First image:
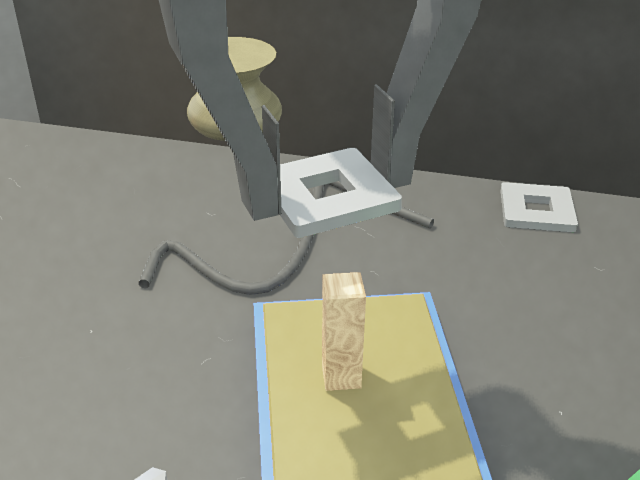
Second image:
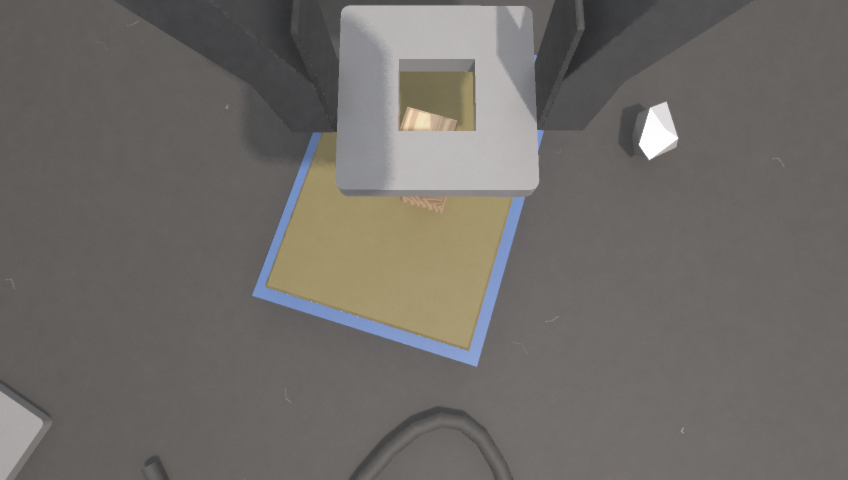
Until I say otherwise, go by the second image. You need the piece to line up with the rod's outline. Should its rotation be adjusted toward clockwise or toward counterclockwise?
It should be adjusted toward clockwise.
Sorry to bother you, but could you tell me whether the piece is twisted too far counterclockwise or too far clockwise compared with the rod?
Counterclockwise
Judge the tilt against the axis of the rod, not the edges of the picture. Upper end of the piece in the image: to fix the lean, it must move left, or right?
left
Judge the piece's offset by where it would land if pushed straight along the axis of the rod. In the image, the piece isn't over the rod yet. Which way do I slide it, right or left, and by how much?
Left, 3.4 mm
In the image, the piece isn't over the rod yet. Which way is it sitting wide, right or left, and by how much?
Right, 3.4 mm
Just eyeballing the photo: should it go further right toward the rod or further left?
It should go further left.
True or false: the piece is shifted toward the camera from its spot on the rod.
True
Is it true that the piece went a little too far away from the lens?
No
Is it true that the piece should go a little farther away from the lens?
Yes
